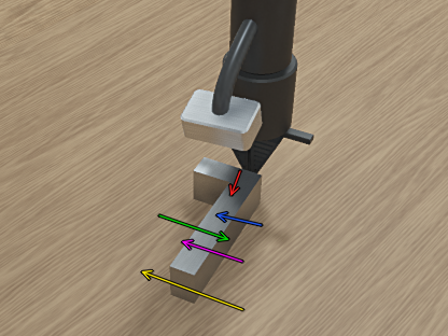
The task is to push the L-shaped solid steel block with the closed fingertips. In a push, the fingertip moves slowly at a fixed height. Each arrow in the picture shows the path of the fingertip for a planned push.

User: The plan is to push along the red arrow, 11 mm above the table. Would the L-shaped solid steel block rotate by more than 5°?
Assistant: No.
